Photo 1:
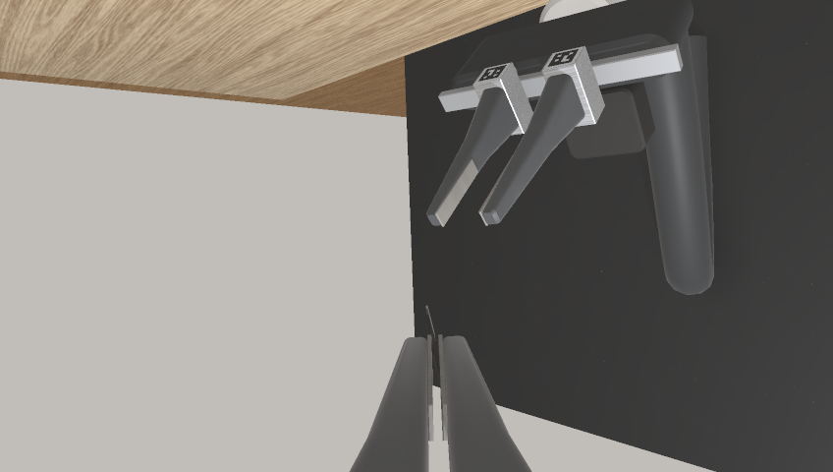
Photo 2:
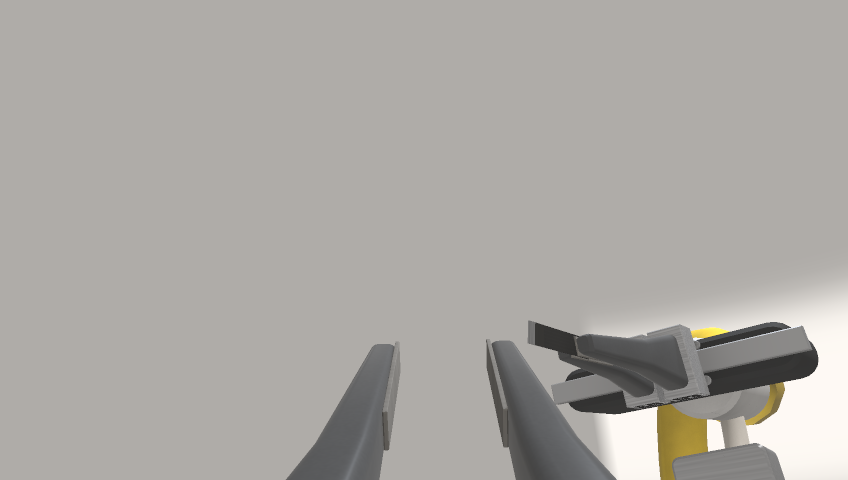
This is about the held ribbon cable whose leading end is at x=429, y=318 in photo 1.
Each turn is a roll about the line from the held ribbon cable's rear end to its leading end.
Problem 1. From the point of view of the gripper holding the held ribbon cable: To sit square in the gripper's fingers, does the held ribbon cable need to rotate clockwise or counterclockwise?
clockwise
